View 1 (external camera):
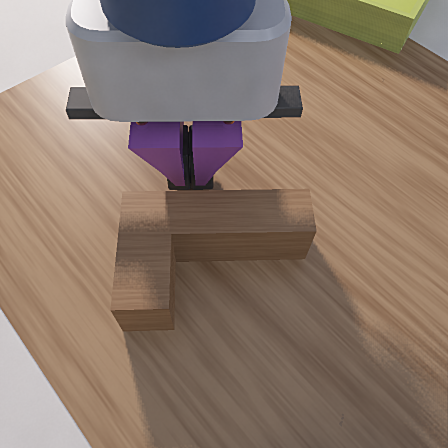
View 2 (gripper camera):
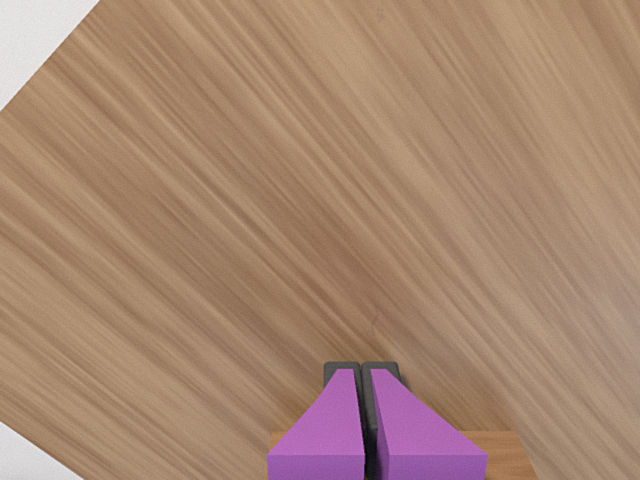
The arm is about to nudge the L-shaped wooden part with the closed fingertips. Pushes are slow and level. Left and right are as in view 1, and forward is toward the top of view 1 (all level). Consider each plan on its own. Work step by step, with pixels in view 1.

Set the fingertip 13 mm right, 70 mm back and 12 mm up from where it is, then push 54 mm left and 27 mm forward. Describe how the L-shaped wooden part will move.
Center of mass: [198, 241]
Path: [214, 297] to [90, 236]
Looking along the push, its line passes 22 mm left of the center of mass.
Pushing on the left turns it clockwise.
Answer: It slides, and turns clockwise by about 45° (seen from above).

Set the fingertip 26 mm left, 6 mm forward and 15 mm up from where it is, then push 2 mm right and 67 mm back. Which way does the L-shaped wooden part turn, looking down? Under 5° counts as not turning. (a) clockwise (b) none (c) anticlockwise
Center of mass: [198, 241]
Path: [137, 145] to [126, 271]
Looking along the push, its line passes 29 mm right of the center of mass.
Pushing on the right turns it counterclockwise.
Answer: c

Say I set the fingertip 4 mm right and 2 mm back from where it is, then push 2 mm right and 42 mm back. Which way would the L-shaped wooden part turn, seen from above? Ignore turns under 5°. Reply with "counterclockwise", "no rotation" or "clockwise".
Center of mass: [198, 241]
Path: [198, 177] to [198, 251]
The line of the push goes through the center of mass.
That leaves almost no lever to turn it.
Answer: no rotation
